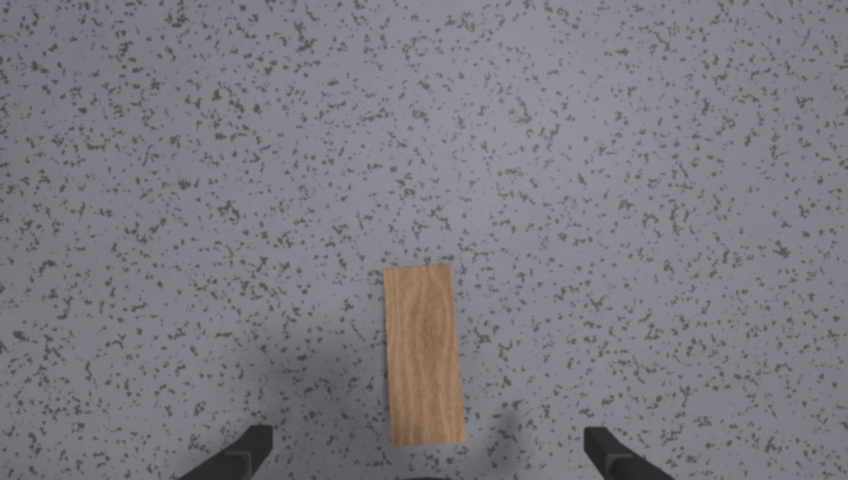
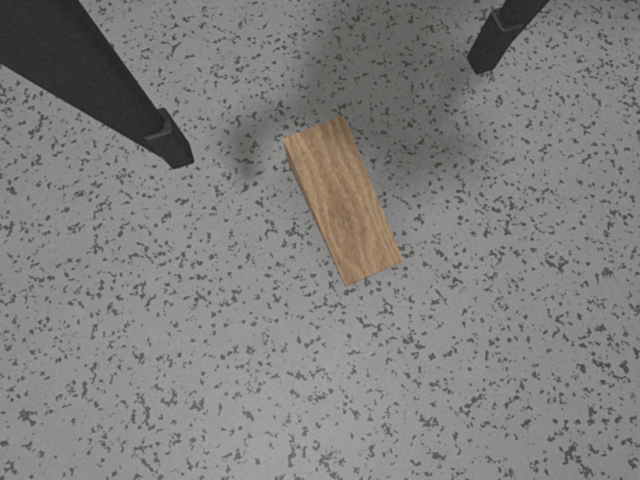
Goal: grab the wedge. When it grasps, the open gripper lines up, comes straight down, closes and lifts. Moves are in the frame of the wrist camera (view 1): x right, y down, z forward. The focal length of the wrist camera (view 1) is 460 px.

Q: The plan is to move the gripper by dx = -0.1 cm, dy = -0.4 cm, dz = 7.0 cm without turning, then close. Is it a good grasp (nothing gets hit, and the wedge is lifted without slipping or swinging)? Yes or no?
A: Yes

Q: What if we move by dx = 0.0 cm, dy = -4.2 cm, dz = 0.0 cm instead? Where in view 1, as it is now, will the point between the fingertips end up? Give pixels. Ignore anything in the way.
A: [427, 318]

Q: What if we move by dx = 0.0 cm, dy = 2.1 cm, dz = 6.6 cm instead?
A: [426, 422]
